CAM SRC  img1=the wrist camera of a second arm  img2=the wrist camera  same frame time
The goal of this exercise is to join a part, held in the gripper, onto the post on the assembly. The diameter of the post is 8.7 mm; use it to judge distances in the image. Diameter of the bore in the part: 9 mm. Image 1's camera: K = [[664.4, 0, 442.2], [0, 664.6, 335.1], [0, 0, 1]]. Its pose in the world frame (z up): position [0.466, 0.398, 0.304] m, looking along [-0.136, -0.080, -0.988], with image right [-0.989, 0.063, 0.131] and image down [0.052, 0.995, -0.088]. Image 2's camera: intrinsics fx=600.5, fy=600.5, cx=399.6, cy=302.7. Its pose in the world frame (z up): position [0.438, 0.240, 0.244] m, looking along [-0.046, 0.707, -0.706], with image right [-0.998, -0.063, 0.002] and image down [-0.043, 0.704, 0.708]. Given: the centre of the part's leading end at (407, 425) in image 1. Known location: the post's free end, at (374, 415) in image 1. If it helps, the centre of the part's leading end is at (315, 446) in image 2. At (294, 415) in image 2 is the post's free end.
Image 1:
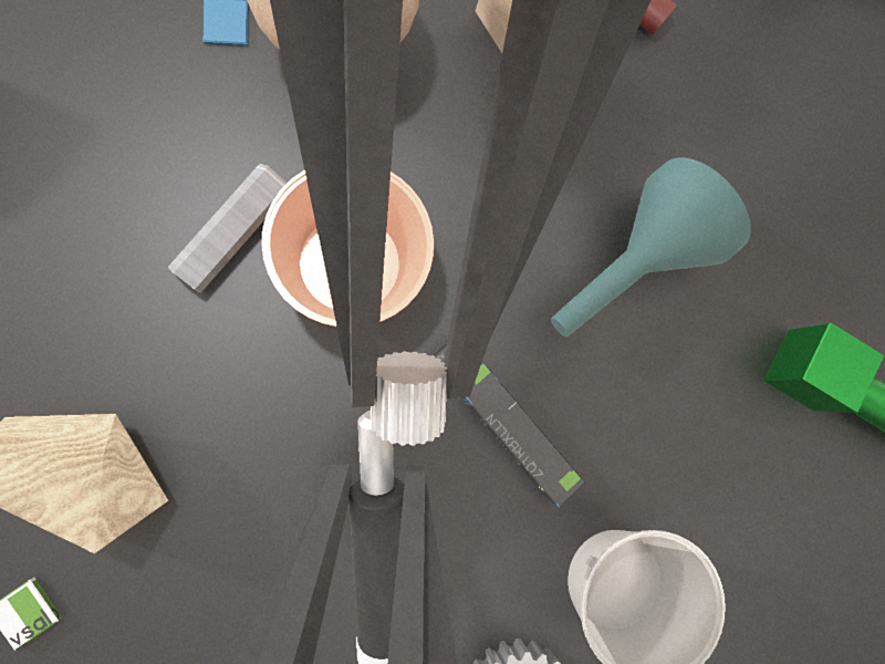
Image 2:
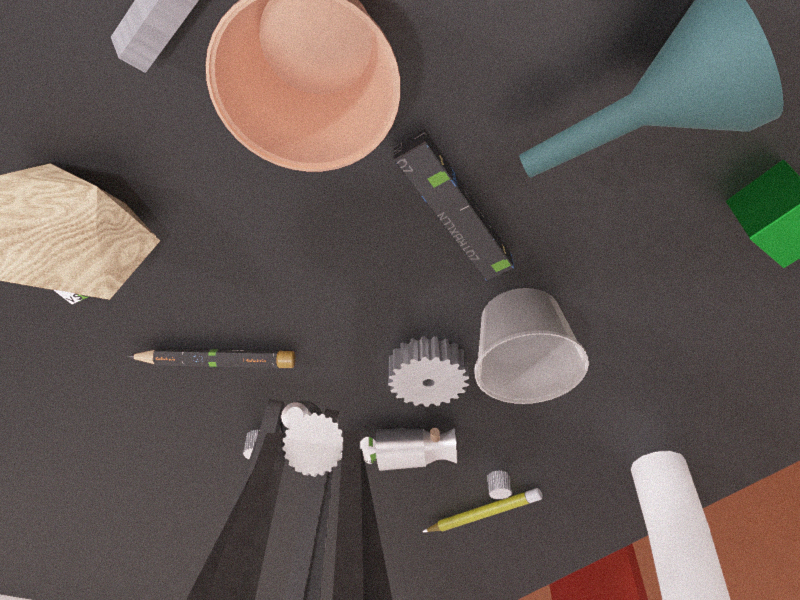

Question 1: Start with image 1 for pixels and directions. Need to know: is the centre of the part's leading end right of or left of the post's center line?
Right

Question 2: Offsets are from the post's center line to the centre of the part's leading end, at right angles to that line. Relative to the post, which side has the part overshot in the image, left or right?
Right

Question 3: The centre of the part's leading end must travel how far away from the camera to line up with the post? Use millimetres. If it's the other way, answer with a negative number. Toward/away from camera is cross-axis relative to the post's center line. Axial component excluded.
9.2

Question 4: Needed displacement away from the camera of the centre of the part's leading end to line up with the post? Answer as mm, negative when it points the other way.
9.2
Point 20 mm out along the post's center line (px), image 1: (372, 342)
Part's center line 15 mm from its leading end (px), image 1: (409, 369)
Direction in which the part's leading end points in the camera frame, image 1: [-0.05, 0.92, 0.39]
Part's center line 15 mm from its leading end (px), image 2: (313, 444)
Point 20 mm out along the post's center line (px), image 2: (286, 408)
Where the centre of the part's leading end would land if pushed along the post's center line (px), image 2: (316, 447)
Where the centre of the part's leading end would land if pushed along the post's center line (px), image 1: (408, 433)
